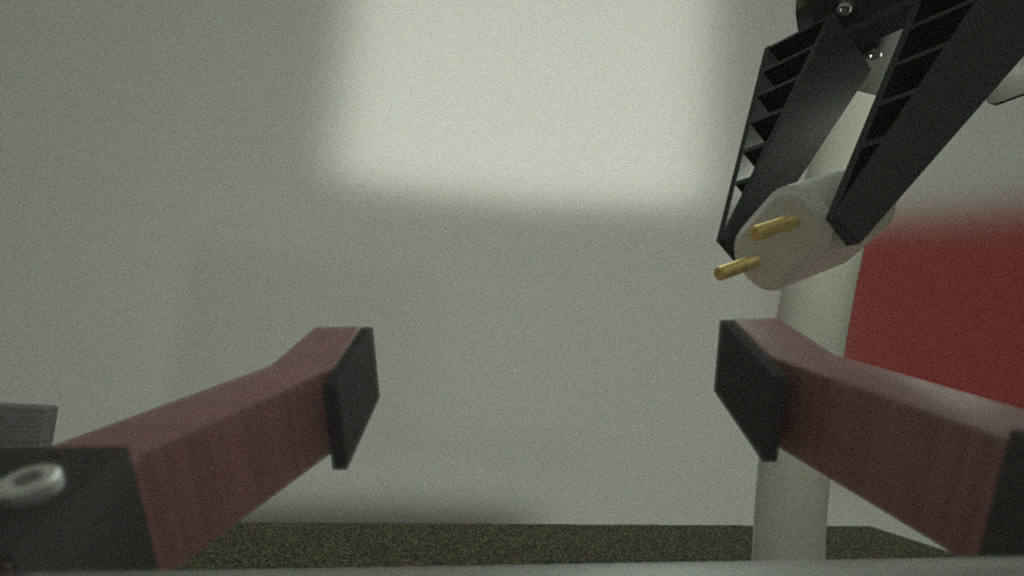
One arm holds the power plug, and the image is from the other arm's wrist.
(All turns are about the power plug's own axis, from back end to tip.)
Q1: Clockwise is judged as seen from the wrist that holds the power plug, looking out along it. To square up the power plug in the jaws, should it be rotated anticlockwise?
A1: yes

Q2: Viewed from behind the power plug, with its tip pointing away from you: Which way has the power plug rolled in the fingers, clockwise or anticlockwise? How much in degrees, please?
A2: clockwise, 31°
